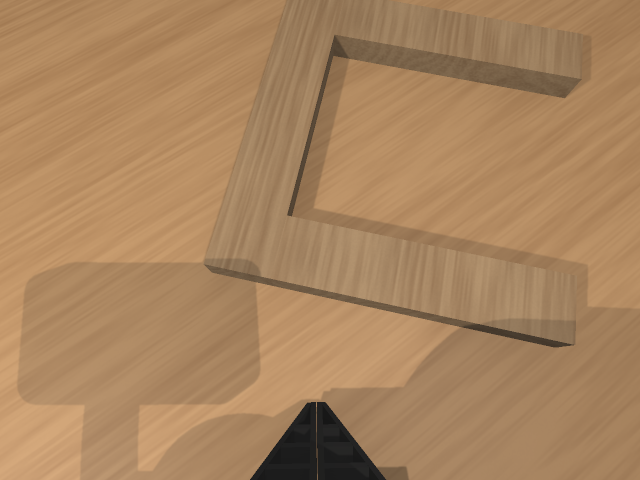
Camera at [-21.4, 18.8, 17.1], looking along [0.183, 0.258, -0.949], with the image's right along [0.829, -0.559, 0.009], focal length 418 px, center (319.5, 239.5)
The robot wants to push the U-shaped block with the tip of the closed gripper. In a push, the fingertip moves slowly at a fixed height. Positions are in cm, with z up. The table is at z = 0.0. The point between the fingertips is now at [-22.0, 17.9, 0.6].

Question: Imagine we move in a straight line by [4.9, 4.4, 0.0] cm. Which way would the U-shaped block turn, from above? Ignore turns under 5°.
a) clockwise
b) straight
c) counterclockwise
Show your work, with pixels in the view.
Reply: The push goes from [316, 410] to [355, 244].
In the view, it goes mostly up.
The center of mass is at [377, 139].
The push's line passes through the center of mass.
Pushing up, through the center of mass, slides it with almost no turn.
Answer: b

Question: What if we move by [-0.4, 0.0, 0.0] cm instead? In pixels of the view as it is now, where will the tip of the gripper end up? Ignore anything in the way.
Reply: [307, 417]

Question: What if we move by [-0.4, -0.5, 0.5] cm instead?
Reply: [313, 431]
